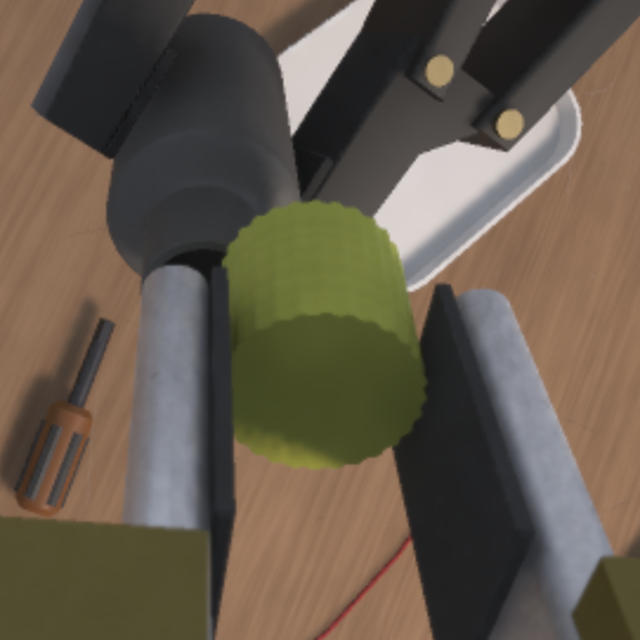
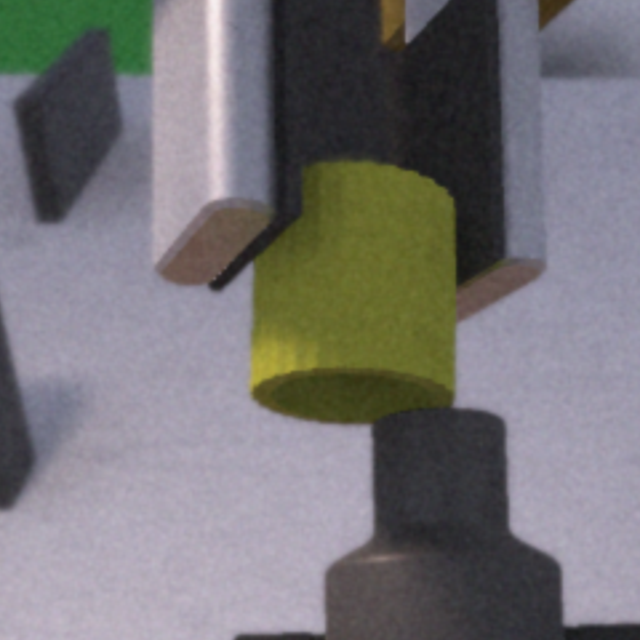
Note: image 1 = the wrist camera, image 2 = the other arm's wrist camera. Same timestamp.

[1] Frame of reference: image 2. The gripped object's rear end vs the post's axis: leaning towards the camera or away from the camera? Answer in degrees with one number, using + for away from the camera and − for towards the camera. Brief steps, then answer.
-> Leading end at (353, 399)
20 mm back along its center line: (355, 226)
If it were straight, that would be at (349, 224)
The difference has a component of 1.5 px away from the camera
At about 3.79 px/mm, that's 1.5 / 3.79 = 0.4 mm
Its rear end leans asin(0.4 / 20) = 1° that way, so its leading end points towards the camera
Answer: +1

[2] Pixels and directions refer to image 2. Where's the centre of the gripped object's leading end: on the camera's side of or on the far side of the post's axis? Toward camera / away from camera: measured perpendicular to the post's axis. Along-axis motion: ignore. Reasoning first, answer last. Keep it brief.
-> Image 2: leading end at (353, 399), post at (438, 423)
Image 1: leading end at (310, 278), post at (203, 292)
Let g be the gap along the axis, d the offset away from image 2's camera, and s the offset to the right in image 2
s ≈ -9.7 mm
In image 2 it looks 3.0 mm out along the axis: 0.97 g - 0.24 d - 0.01 s = 3.0
In image 1 it looks -1.8 mm out along the axis: 0.6 g + 0.67 d - 0.45 s = -1.8
Solving: g = 0.6 mm, d = -9.7 mm
Answer: Camera's side

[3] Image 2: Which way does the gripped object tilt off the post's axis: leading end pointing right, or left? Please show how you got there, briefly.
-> Leading end at (353, 399)
20 mm back along its center line: (355, 226)
If it were straight, that would be at (349, 224)
The difference has a component of 6.1 px right
At about 8.91 px/mm, that's 6.1 / 8.91 = 0.7 mm
Its rear end leans asin(0.7 / 20) = 2° that way, so its leading end points left
Answer: Left
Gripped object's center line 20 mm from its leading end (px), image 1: (319, 385)
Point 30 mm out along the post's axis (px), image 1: (202, 466)
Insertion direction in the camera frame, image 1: [0.01, -0.60, 0.80]
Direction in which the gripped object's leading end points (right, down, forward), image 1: [0.05, -0.60, 0.80]
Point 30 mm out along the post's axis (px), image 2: (431, 182)
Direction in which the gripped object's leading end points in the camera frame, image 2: [-0.01, 0.99, -0.12]
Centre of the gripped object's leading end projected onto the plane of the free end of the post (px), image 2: (353, 404)
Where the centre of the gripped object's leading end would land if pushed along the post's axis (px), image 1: (310, 275)

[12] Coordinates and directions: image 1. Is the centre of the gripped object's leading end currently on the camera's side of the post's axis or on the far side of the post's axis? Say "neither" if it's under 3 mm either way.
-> neither

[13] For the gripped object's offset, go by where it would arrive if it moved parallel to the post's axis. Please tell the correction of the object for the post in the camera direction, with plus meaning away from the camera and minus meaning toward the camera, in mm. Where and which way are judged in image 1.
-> +1.4 mm
